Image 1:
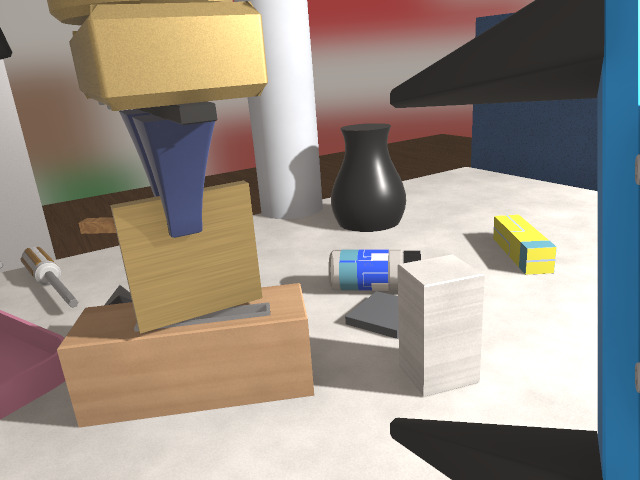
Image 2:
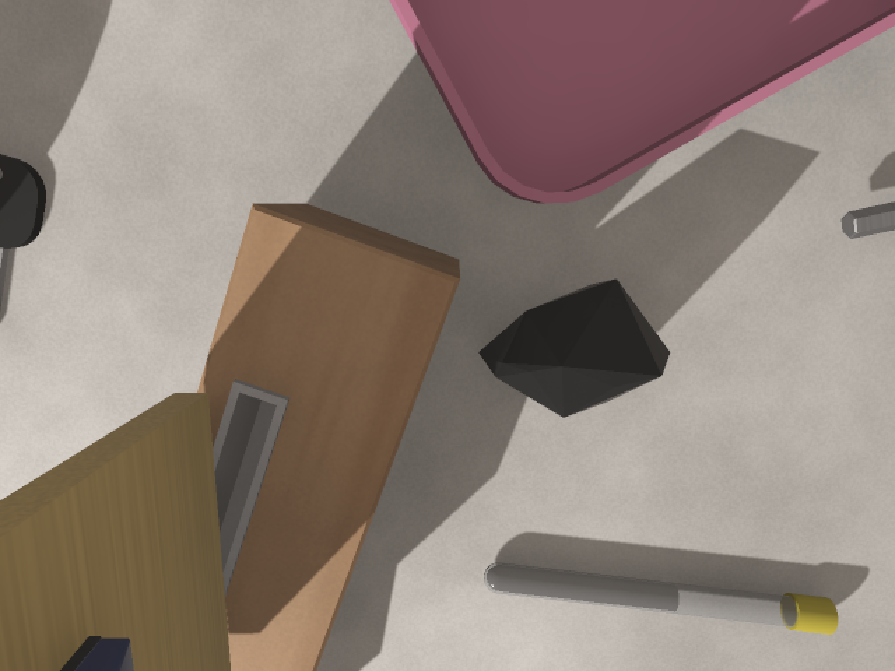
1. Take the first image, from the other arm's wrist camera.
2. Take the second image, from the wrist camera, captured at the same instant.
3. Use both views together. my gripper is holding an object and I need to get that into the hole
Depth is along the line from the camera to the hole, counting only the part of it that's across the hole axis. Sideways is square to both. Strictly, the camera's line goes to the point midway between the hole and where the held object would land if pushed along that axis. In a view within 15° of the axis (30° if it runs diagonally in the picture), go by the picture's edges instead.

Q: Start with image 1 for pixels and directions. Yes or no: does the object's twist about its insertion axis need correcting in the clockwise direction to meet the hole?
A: Yes
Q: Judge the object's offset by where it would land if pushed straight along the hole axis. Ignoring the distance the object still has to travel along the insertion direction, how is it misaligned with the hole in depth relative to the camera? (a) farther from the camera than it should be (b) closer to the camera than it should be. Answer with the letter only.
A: b
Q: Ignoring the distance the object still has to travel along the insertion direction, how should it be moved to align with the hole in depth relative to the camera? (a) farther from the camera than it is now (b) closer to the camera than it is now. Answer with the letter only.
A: a
